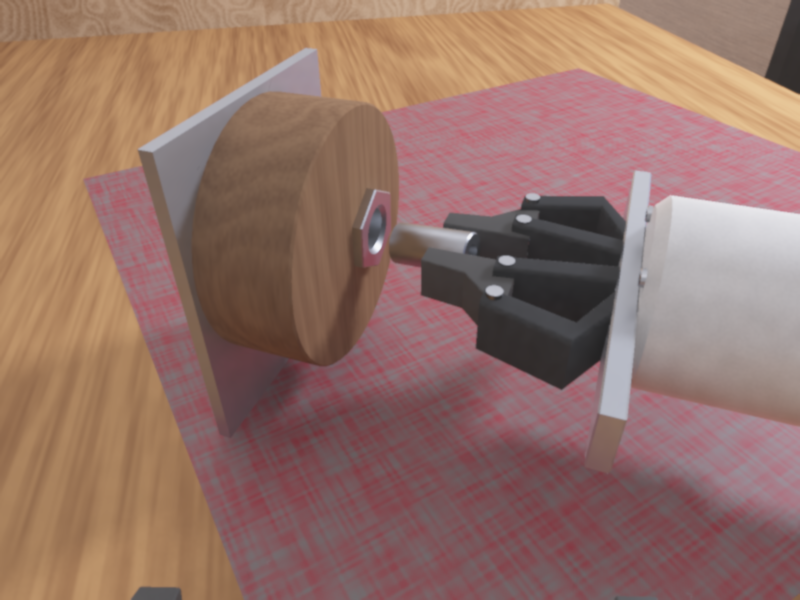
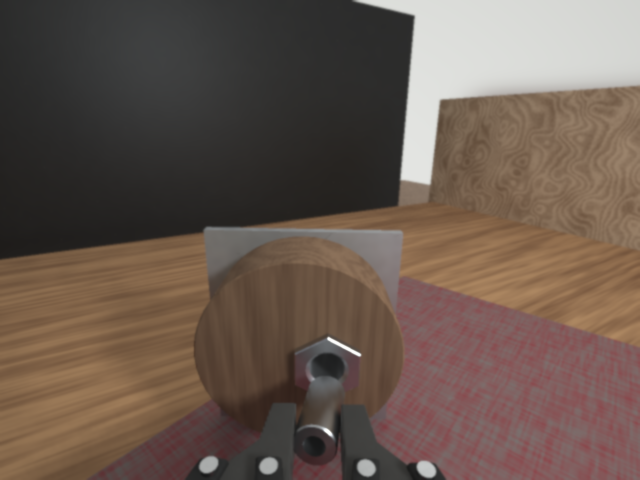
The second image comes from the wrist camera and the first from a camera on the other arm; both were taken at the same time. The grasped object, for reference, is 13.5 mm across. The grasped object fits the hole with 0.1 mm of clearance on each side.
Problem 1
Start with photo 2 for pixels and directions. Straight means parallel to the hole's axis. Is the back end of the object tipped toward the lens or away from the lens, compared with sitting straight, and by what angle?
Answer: Toward the lens, 8°
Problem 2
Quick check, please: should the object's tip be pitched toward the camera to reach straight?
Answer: Yes
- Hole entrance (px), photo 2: [327, 370]
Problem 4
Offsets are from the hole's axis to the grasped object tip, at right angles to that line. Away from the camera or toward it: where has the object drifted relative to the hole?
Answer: Away from it
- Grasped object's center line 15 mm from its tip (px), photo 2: [320, 421]
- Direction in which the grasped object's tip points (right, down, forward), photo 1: [-0.87, -0.18, 0.47]
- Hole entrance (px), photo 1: [377, 229]
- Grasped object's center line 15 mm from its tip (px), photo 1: [440, 249]
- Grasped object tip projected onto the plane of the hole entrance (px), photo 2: [326, 378]
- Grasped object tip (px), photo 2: [326, 392]
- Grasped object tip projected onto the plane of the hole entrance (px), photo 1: [377, 238]
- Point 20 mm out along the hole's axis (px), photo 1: [436, 240]
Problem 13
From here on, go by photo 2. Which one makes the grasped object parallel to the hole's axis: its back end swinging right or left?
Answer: Right
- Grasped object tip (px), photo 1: [399, 243]
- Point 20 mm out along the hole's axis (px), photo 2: [327, 411]
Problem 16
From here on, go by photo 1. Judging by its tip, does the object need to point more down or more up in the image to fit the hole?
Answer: up
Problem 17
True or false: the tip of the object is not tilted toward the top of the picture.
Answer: True
